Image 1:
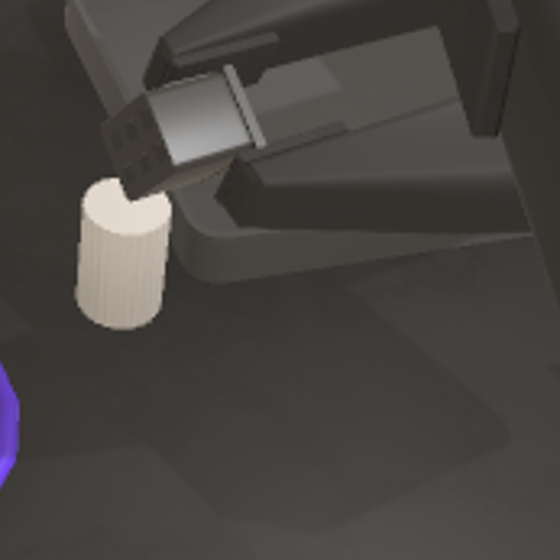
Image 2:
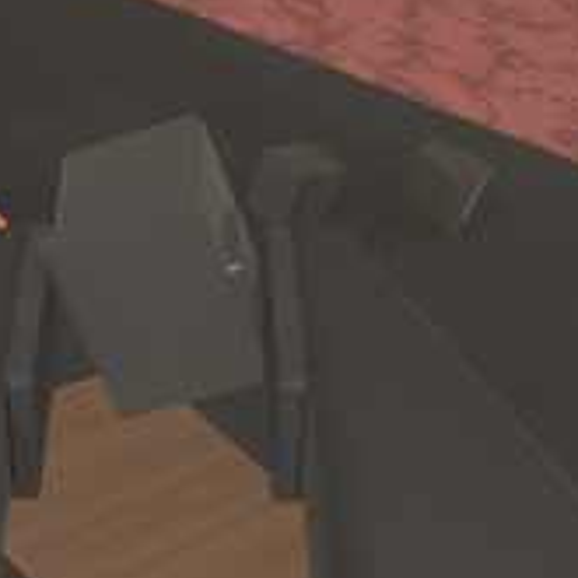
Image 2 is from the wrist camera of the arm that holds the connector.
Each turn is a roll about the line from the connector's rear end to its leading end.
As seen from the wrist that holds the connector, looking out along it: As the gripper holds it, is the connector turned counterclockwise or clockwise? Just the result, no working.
Counterclockwise
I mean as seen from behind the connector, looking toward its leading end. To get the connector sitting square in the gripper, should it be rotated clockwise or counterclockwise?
Clockwise
